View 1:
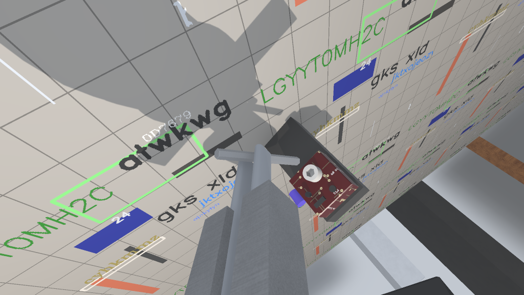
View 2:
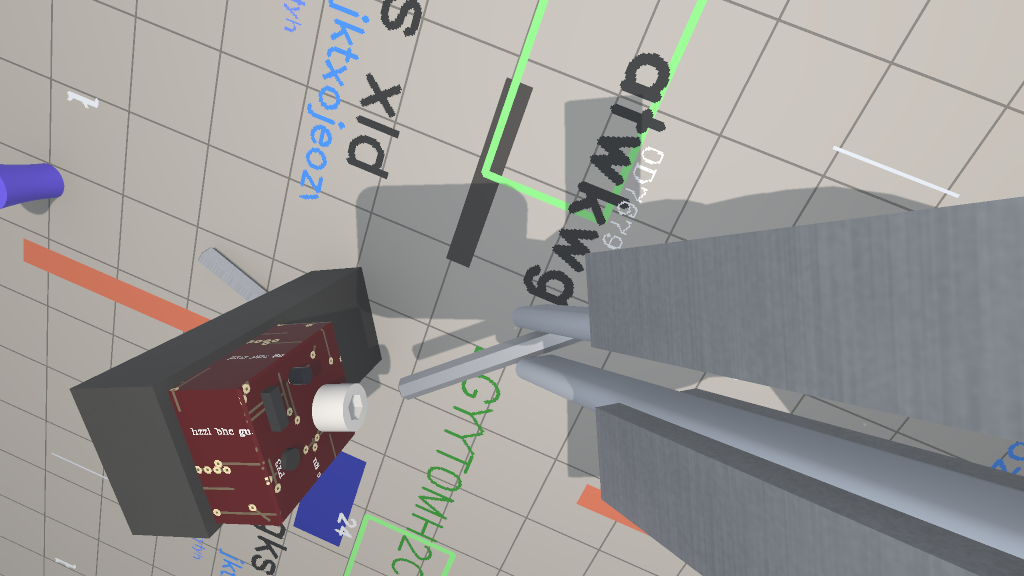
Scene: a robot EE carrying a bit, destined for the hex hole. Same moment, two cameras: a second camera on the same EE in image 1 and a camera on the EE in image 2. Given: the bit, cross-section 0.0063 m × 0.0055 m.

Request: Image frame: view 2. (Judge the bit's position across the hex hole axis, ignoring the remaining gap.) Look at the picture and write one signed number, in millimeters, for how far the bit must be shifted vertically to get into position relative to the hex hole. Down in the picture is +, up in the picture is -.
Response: +4 mm
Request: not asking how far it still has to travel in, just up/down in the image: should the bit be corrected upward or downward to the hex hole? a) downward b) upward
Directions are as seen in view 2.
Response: a
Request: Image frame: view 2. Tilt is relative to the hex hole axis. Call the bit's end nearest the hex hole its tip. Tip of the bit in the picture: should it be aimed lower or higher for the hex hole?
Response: higher
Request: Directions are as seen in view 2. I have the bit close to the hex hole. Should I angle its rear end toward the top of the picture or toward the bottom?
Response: Bottom
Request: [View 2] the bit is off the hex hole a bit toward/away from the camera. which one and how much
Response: away, 8 mm
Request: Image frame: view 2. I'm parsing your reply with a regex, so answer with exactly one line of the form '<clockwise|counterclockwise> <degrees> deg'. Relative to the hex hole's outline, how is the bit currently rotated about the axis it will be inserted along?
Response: clockwise 15 deg
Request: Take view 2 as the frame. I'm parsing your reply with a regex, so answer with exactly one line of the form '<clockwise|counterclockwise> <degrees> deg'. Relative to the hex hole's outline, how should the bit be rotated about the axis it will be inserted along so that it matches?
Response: counterclockwise 15 deg
